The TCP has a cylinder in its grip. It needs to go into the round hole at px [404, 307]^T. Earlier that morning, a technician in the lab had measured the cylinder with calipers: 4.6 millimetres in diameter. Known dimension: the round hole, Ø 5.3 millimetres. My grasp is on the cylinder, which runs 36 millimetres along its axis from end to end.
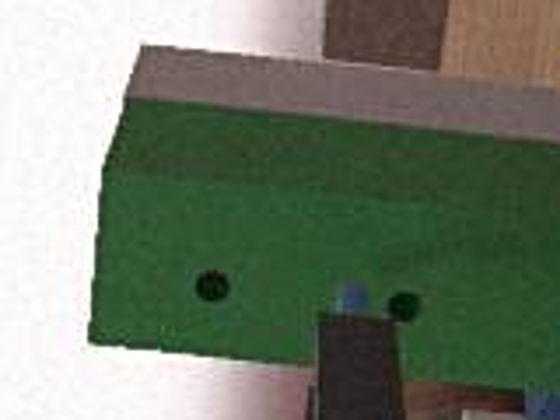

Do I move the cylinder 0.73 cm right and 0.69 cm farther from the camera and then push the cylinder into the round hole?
Not yet. Swing the cylinder's tail end 9° farther from the camera, pivoting on its tip. Then make that move, and push it straight in.
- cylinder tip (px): (353, 294)
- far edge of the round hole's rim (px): (405, 322)
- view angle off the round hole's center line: 32°
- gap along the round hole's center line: 0.70 cm
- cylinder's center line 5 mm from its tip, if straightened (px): (354, 313)
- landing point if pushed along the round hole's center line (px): (352, 269)
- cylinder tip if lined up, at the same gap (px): (407, 333)
